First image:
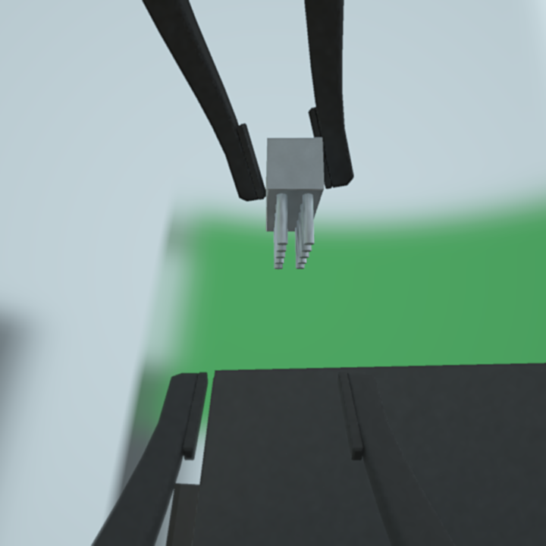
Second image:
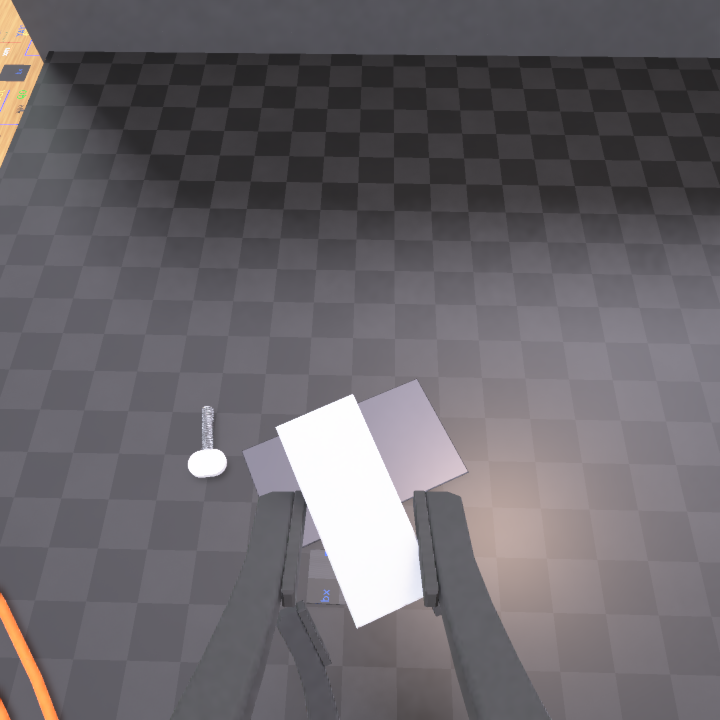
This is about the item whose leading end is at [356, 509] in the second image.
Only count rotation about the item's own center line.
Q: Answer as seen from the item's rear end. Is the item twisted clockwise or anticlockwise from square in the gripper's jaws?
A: Anticlockwise
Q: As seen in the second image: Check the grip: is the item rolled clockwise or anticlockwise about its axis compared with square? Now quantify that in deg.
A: 24 degrees anticlockwise
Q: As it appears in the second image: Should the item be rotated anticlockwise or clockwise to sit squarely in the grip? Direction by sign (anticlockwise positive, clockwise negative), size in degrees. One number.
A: -24
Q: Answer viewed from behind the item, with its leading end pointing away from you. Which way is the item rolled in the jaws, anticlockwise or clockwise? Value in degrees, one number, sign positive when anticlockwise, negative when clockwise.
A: 24
